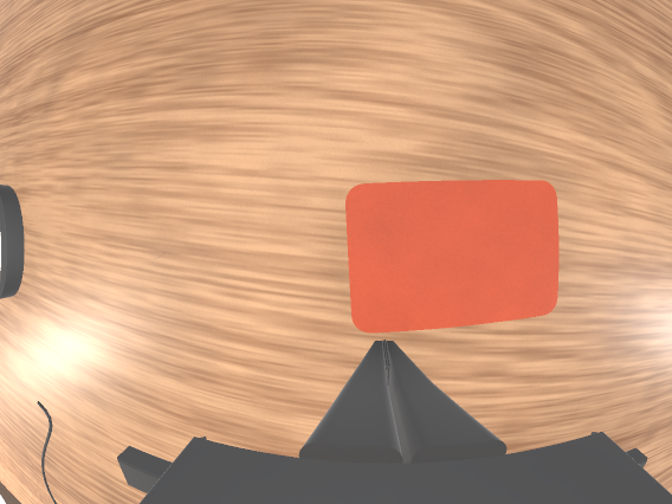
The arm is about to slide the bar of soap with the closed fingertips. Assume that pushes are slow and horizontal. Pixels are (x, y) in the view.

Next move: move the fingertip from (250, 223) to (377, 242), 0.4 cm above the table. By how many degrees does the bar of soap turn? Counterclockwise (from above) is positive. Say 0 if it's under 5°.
0
